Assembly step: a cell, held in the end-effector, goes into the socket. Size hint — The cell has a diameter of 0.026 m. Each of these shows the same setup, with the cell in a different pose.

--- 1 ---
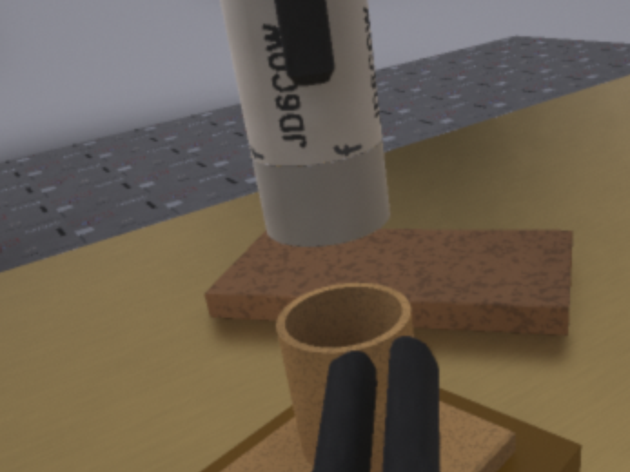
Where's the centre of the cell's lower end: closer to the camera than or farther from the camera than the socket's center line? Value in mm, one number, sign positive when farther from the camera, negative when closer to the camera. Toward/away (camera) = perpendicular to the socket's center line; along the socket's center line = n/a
0.1
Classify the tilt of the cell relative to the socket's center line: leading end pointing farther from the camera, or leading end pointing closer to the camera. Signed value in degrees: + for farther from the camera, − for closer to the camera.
0
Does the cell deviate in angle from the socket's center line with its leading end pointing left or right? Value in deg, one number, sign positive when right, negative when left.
0
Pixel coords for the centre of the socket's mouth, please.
(343, 314)
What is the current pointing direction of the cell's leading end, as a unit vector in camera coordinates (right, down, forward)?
[0.11, 0.87, 0.48]

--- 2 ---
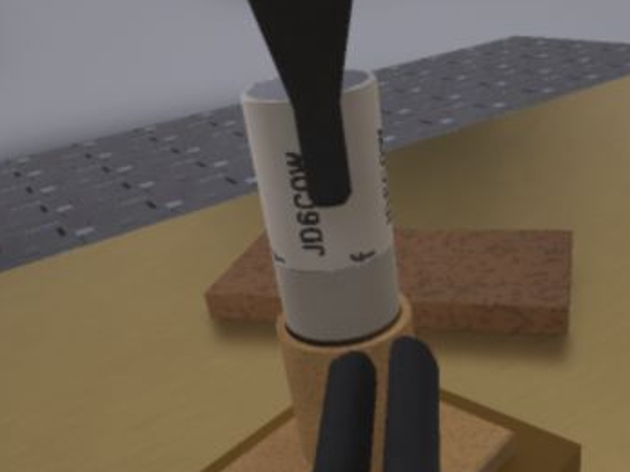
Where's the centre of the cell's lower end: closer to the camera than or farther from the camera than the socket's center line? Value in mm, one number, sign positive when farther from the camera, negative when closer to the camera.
0.0
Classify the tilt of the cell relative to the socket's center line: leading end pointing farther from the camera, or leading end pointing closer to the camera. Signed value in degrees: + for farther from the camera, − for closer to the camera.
0
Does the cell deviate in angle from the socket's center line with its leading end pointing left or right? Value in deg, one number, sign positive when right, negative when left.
0
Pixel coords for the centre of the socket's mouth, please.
(343, 314)
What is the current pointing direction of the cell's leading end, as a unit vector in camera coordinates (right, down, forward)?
[0.11, 0.87, 0.48]

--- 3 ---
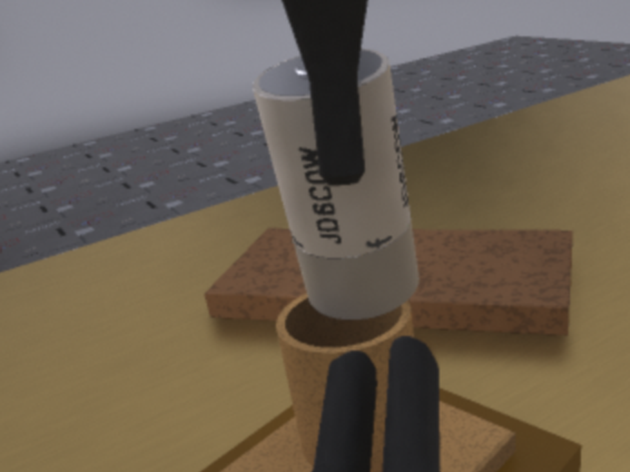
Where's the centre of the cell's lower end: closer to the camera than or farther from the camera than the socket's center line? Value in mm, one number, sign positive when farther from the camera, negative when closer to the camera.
5.8
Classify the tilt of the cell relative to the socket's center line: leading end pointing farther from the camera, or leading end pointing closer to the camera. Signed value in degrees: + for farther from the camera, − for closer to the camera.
8
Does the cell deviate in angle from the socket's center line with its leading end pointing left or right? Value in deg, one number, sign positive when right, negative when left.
3
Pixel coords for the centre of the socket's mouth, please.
(343, 314)
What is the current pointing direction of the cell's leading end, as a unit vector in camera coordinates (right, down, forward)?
[0.16, 0.79, 0.60]

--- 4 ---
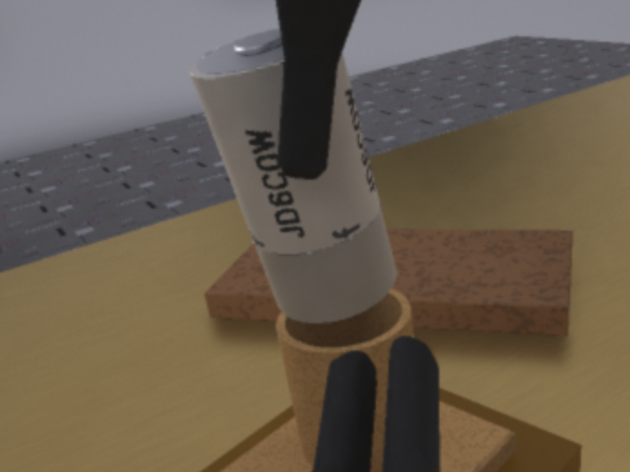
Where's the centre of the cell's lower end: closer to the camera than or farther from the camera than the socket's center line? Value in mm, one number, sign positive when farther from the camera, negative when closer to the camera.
-5.6
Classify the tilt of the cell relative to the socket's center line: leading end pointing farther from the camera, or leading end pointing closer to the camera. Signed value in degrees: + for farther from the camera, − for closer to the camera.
5
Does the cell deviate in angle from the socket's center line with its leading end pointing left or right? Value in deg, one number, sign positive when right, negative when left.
7
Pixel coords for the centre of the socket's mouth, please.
(343, 314)
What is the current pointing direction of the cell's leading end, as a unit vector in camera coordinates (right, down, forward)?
[0.23, 0.80, 0.56]

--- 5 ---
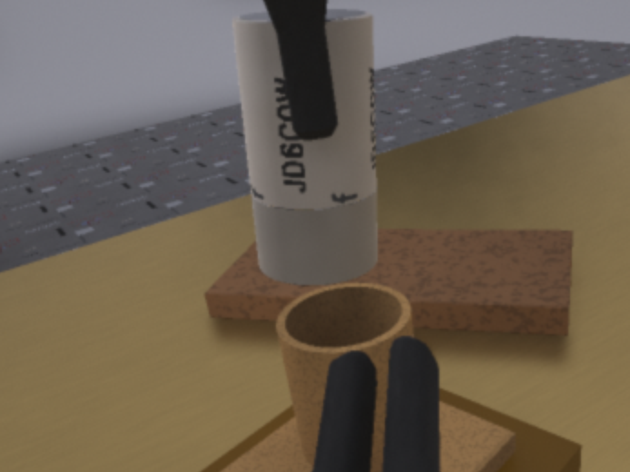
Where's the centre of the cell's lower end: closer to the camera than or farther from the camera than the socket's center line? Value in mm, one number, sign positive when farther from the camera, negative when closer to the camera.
2.5
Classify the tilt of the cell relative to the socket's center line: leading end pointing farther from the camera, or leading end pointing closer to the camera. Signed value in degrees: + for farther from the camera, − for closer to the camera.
-1
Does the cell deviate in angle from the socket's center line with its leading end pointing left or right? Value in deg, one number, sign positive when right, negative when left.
-5
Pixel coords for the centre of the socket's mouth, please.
(343, 314)
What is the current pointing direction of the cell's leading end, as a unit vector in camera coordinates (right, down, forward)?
[0.03, 0.89, 0.46]

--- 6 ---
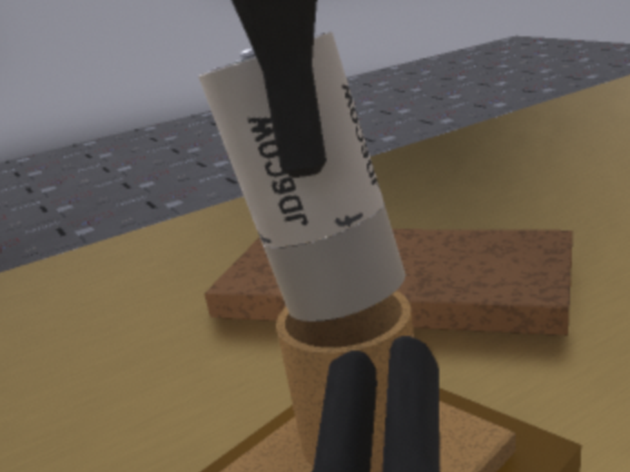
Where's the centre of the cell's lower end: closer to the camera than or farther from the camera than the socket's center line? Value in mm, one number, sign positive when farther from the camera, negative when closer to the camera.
-5.8
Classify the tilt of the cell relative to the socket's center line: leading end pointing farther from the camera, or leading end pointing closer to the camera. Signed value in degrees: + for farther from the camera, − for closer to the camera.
-7
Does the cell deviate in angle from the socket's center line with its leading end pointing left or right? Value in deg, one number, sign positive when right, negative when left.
10
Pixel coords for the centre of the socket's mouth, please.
(343, 314)
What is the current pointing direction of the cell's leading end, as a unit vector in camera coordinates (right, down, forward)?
[0.29, 0.88, 0.38]

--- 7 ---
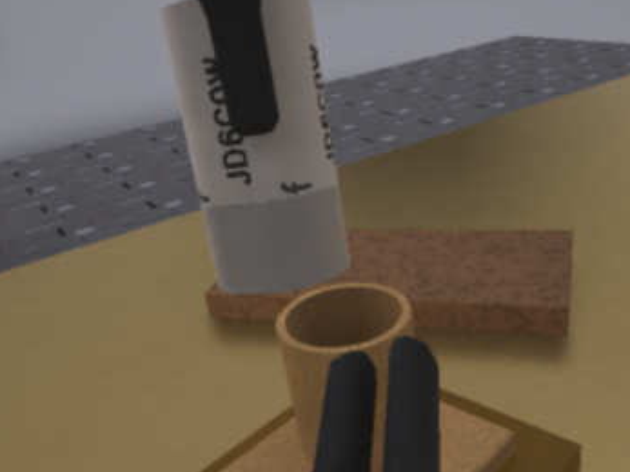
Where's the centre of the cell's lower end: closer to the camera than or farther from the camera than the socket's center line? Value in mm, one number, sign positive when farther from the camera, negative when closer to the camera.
-11.9
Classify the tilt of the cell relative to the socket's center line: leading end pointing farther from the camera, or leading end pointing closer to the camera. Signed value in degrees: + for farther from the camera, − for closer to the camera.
-11
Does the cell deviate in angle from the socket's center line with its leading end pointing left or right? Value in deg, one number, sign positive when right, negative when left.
0
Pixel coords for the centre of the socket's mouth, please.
(343, 314)
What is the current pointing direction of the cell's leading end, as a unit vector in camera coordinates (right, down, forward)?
[0.14, 0.94, 0.30]

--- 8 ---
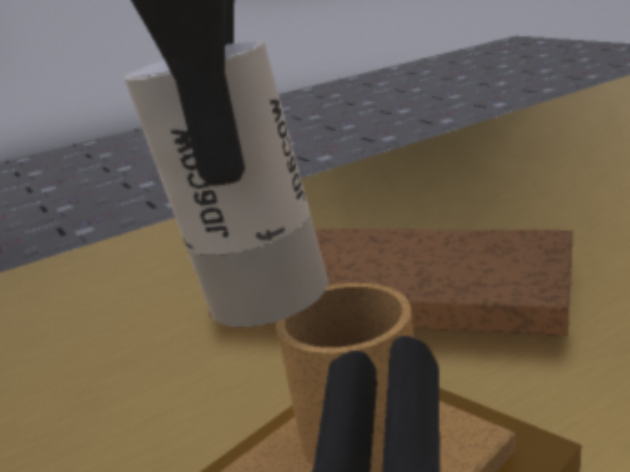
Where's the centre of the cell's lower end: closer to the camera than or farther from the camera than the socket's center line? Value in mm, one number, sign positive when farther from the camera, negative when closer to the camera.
-1.3
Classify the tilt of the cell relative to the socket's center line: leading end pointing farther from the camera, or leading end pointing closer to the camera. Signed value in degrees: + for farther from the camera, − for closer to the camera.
-2
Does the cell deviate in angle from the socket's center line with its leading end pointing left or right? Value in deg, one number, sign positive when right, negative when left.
5
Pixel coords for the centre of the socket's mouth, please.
(343, 314)
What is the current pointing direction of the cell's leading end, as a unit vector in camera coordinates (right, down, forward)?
[0.21, 0.86, 0.46]
